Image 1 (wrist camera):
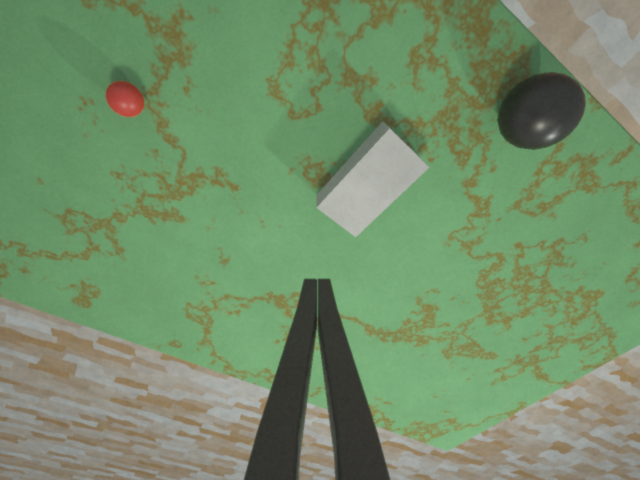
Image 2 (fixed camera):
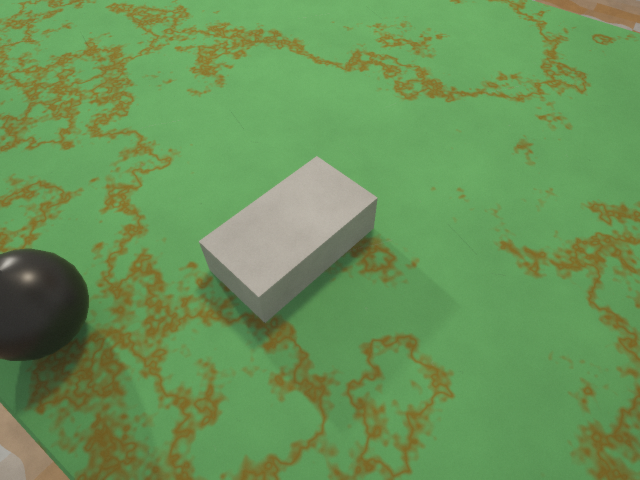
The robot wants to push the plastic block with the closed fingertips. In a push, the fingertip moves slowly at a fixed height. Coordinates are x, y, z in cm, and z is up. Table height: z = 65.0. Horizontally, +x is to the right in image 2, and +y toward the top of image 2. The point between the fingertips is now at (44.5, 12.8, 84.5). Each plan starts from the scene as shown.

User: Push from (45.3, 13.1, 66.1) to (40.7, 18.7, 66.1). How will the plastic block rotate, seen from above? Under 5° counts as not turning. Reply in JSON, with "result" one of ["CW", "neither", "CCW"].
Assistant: {"result": "CCW"}

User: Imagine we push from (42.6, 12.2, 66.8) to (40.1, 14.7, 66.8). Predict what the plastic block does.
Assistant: It slides along with almost no turn.

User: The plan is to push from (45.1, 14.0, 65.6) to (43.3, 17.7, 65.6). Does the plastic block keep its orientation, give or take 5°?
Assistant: No
